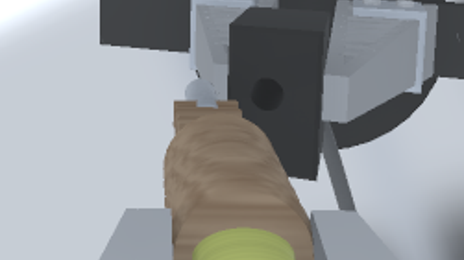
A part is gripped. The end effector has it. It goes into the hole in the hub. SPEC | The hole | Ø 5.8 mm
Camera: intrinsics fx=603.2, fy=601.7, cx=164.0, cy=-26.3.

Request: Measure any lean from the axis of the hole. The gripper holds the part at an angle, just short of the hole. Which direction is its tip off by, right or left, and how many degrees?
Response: Left, 19 degrees
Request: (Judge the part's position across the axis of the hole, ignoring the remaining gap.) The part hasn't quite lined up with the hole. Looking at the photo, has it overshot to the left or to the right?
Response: It has overshot to the left.
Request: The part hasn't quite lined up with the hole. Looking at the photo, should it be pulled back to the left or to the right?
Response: It should be pulled back to the right.
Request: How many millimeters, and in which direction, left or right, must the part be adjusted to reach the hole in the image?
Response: 11.7 mm, right
